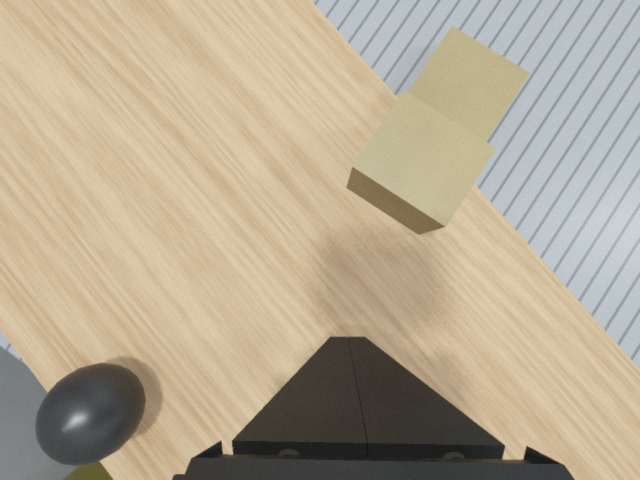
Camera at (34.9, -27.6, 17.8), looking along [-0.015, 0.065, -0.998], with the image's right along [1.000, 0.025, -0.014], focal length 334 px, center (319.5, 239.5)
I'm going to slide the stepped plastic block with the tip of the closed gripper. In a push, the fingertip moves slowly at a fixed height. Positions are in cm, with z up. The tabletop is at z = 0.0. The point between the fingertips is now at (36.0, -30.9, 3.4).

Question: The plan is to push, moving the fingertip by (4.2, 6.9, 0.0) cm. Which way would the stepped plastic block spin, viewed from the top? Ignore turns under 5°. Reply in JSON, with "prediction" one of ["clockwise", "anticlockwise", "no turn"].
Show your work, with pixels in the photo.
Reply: The push goes from (347, 342) to (447, 184).
In the photo, it goes mostly up.
The center of mass is at (427, 145). Projected to the push's height, it's at (440, 131).
The push's line passes right of the center of mass.
Pushing up, right of the center of mass, turns it counterclockwise.
Answer: {"prediction": "anticlockwise"}

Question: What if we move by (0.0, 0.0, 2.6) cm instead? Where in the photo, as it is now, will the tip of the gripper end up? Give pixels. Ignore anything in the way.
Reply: (352, 359)
